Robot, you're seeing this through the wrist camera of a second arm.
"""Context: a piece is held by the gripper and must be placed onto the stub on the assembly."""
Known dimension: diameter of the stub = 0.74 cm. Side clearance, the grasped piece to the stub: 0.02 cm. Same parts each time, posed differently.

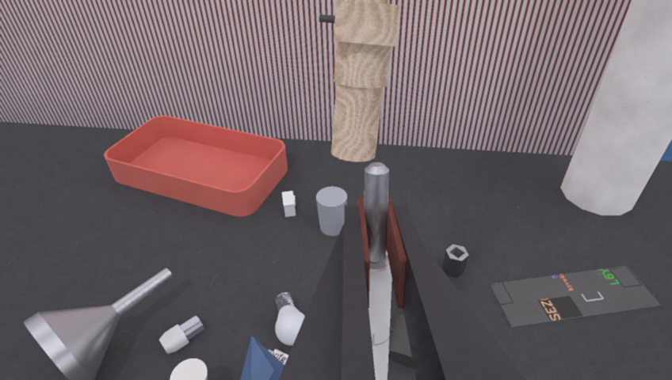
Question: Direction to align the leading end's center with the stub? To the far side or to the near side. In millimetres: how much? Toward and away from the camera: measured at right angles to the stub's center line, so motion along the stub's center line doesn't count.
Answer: 6.6 mm to the near side
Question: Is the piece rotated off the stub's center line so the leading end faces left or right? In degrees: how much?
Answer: 5 deg left
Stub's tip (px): (377, 164)
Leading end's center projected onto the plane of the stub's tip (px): (353, 157)
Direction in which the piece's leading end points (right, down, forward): [-0.08, 0.91, 0.40]

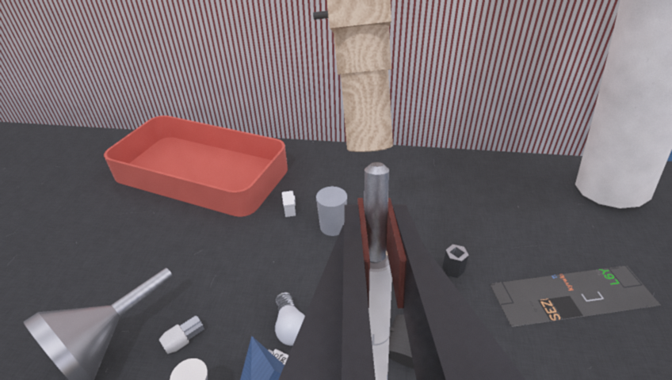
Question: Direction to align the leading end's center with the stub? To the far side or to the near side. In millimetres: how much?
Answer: 3.0 mm to the near side
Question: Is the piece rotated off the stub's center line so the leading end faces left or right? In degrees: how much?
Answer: 5 deg right
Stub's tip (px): (377, 164)
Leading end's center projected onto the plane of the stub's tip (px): (369, 161)
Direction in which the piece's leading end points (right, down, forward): [0.09, 0.97, 0.24]

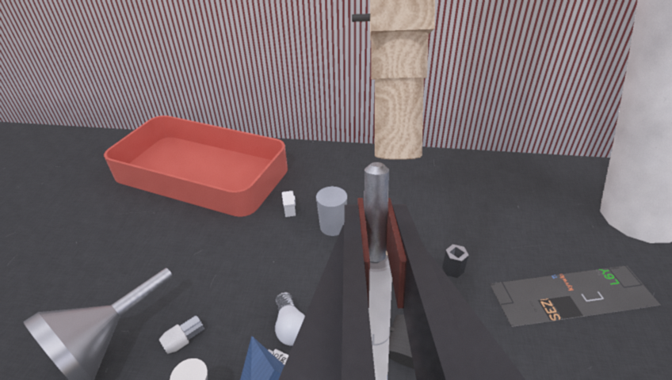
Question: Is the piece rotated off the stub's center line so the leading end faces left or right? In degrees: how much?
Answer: 2 deg right
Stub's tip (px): (377, 164)
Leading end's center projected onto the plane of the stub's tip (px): (397, 164)
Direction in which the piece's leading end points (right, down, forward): [0.02, 0.97, 0.22]

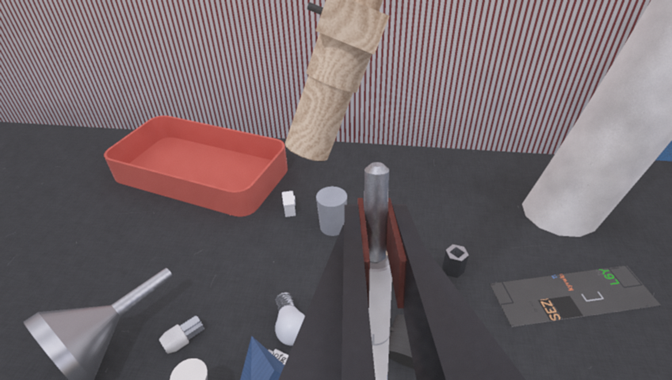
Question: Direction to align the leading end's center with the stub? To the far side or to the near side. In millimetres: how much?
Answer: 4.1 mm to the near side
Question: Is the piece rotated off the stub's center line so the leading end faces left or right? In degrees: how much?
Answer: 22 deg left
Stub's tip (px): (377, 164)
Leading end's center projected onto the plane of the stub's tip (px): (306, 160)
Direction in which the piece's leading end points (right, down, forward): [-0.35, 0.87, 0.35]

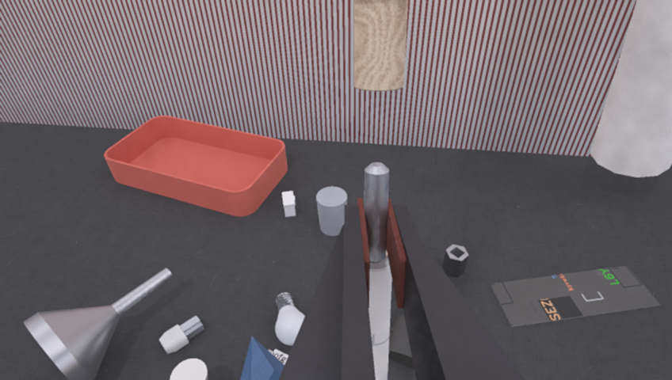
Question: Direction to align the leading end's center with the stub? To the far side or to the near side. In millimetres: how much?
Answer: 0.0 mm
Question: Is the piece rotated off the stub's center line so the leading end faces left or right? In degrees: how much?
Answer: 0 deg
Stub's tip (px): (377, 164)
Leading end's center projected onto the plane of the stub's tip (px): (377, 164)
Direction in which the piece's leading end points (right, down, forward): [0.02, 0.91, 0.40]

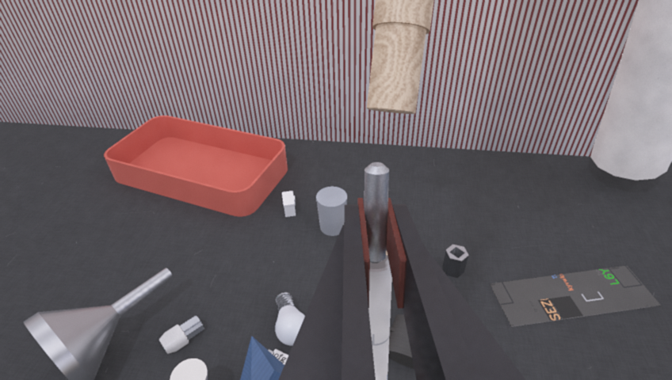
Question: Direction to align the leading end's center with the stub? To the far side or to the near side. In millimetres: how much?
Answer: 0.4 mm to the far side
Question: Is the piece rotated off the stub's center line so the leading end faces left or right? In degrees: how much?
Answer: 5 deg left
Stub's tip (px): (377, 164)
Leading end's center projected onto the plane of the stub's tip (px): (388, 165)
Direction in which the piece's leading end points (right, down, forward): [-0.11, 0.98, 0.14]

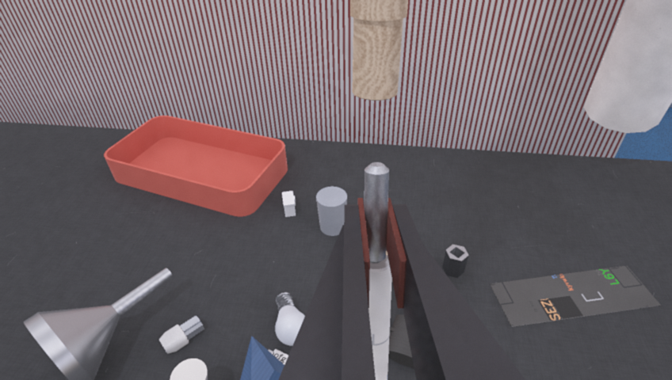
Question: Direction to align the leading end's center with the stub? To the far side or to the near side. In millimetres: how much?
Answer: 11.1 mm to the near side
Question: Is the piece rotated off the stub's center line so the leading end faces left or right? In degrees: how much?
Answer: 2 deg left
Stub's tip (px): (377, 164)
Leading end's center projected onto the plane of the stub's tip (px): (373, 152)
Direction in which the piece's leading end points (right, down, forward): [0.00, 0.84, 0.54]
